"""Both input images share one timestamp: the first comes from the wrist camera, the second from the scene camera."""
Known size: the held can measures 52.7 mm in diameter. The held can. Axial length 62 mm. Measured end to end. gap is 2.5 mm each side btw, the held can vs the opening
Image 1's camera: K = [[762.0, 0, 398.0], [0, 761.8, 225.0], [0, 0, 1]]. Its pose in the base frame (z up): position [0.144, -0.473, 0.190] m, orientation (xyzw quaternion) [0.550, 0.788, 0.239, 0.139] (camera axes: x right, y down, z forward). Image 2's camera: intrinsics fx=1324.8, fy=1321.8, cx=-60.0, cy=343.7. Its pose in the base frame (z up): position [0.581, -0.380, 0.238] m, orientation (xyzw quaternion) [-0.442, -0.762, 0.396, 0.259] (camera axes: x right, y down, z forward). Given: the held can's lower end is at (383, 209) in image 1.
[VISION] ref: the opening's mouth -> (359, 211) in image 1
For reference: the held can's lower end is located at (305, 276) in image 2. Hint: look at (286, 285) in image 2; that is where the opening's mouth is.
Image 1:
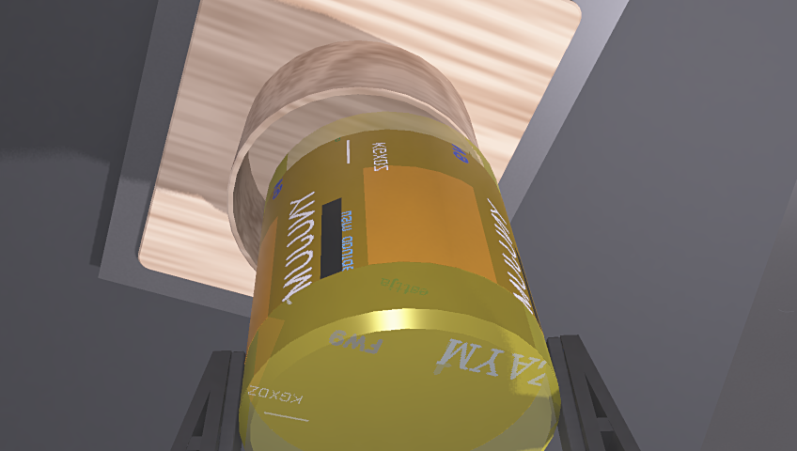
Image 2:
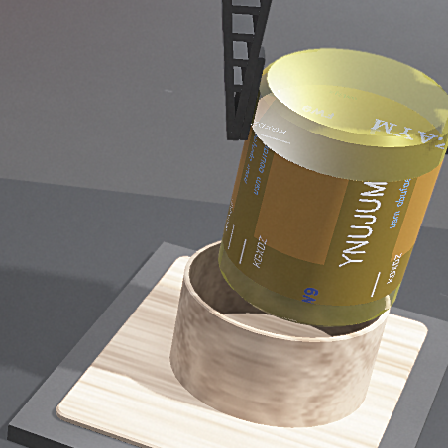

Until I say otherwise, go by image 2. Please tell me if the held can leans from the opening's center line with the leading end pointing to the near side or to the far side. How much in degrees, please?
Far side, 5°

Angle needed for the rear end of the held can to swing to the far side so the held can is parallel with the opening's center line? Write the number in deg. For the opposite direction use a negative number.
5

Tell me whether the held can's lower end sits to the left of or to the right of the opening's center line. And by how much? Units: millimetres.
Right, 4.9 mm

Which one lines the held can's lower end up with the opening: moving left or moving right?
Left

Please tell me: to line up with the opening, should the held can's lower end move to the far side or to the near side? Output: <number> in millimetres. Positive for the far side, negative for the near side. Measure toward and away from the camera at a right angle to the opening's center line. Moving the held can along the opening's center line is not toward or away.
-2.8

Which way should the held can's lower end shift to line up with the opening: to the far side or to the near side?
Near side

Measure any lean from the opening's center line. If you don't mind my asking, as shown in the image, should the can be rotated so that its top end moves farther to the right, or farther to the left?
Its top end should move 2° farther to the left.

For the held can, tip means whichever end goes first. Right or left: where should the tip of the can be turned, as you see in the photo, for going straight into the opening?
right

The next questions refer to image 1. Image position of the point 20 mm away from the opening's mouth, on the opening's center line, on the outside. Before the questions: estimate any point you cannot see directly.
(359, 261)

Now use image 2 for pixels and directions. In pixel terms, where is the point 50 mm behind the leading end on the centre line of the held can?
(347, 129)

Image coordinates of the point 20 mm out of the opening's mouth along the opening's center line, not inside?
(299, 226)

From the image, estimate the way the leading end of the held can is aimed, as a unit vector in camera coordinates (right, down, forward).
[-0.06, 0.78, 0.63]

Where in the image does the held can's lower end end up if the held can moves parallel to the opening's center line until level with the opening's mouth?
(303, 283)

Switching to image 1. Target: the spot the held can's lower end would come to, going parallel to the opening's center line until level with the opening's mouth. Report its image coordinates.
(382, 204)

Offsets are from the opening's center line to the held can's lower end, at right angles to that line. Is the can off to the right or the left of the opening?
It's off to the right.

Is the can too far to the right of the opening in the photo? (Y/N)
Y
